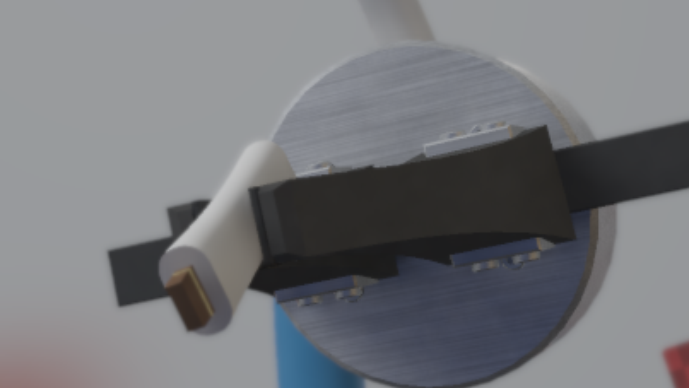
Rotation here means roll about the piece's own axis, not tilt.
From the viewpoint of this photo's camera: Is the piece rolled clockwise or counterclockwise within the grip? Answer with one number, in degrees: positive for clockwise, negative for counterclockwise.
-8
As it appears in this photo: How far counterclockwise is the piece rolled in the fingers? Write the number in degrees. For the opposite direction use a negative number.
8
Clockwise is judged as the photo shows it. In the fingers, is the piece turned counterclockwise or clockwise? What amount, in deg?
8° counterclockwise
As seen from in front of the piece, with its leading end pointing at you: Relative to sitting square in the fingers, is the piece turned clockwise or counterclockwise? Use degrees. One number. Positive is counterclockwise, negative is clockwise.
8
